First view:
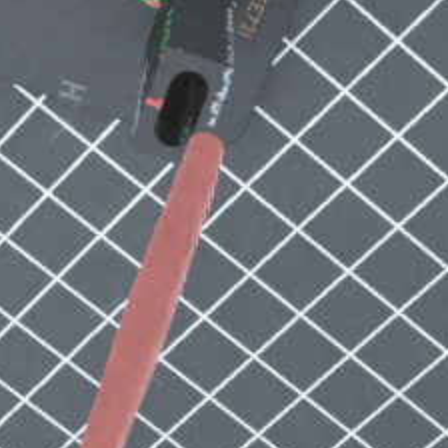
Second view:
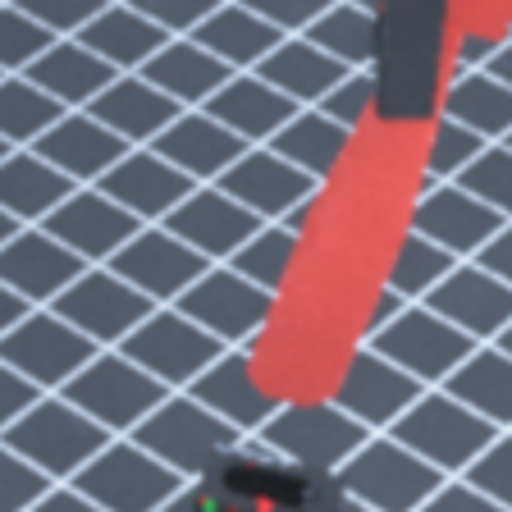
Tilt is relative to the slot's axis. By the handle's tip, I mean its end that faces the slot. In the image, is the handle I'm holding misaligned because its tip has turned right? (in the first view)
Yes
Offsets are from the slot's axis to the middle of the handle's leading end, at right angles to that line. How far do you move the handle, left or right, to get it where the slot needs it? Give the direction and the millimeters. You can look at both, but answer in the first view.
5.3 mm left
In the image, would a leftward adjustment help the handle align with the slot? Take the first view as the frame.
Yes
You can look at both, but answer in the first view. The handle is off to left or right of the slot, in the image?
Right
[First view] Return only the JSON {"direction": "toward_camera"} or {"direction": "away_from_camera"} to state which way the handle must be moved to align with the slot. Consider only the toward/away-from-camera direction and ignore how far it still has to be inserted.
{"direction": "toward_camera"}
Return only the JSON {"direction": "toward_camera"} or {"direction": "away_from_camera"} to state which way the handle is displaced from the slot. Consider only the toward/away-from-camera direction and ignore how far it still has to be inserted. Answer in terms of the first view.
{"direction": "away_from_camera"}
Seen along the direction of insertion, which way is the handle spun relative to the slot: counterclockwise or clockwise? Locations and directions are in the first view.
It's spun counterclockwise.
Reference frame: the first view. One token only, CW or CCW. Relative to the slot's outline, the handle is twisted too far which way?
CCW
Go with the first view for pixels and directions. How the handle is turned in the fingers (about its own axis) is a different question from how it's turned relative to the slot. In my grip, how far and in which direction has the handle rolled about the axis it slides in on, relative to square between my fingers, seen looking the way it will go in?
6° clockwise
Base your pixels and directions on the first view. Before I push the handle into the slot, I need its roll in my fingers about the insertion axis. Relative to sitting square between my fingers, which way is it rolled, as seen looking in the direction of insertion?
Clockwise
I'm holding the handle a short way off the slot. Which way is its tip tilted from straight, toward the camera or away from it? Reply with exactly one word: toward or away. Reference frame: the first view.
toward
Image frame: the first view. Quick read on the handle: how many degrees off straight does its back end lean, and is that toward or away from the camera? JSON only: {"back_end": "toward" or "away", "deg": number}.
{"back_end": "away", "deg": 8}
